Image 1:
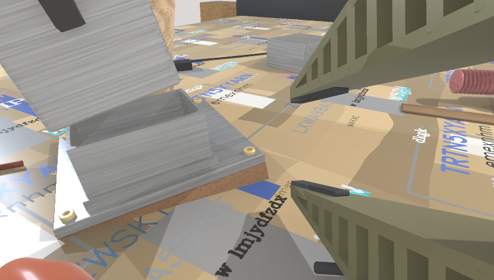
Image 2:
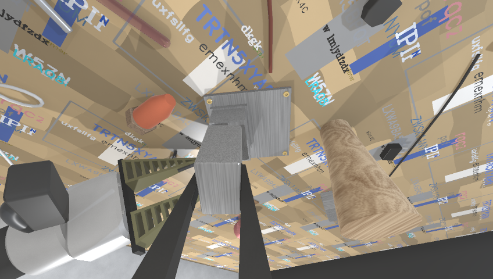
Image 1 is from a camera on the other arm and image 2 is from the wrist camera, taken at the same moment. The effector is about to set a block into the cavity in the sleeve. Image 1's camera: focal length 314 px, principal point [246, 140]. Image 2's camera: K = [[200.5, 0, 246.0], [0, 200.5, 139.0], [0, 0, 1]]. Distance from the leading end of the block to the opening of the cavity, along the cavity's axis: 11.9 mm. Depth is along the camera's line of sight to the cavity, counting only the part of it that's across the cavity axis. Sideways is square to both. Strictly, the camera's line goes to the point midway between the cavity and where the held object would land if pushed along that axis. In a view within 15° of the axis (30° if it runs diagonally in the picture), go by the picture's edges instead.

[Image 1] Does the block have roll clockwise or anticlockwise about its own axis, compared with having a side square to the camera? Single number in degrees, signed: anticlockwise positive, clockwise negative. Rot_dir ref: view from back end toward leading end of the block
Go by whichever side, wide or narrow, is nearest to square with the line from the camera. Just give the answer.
-8

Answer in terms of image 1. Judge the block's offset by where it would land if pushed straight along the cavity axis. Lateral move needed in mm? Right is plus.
4 mm

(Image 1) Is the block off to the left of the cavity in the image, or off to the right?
It's off to the left.

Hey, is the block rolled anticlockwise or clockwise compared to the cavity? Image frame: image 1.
clockwise

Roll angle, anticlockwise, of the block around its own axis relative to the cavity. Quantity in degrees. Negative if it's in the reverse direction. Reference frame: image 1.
-6

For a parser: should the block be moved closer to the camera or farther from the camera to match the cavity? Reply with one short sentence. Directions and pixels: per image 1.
It should be moved farther from the camera.

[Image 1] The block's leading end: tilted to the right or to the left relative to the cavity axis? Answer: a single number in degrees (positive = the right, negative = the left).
10

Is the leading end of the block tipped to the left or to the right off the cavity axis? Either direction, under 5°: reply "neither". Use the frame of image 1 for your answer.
right
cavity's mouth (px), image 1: [133, 114]
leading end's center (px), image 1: [117, 94]
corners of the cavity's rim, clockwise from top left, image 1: [69, 117], [179, 89], [199, 110], [70, 147]
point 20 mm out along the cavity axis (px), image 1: [120, 71]
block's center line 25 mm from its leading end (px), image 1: [86, 35]
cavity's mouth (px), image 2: [231, 143]
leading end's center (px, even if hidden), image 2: [226, 148]
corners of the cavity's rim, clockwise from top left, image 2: [210, 124], [243, 121], [249, 159], [220, 161]
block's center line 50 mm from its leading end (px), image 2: [220, 182]
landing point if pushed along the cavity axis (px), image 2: [226, 140]
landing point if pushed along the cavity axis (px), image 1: [125, 119]

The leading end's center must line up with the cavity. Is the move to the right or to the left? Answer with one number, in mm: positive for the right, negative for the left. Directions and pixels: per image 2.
5

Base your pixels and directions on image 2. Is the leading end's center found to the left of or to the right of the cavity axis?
left
